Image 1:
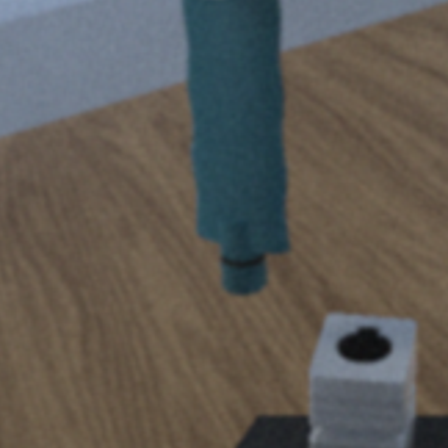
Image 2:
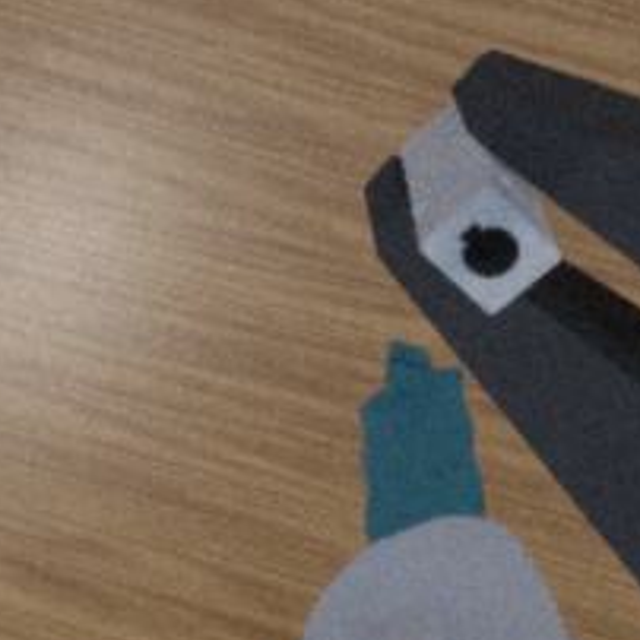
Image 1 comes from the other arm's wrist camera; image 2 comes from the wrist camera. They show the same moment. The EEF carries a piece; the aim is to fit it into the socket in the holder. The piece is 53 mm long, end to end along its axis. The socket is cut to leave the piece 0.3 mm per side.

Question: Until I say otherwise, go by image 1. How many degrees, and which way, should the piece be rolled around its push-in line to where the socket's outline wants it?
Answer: 17° counterclockwise.
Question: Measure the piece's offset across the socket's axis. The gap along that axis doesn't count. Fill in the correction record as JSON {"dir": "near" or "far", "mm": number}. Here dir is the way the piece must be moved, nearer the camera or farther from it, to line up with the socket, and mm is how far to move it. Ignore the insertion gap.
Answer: {"dir": "near", "mm": 2.1}
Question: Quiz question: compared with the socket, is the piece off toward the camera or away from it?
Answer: Away from it
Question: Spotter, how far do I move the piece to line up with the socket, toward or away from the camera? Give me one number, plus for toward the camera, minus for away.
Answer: +2.1 mm
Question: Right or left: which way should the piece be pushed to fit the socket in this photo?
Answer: It should be pushed to the right.
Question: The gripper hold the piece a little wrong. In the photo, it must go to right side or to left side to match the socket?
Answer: Right side
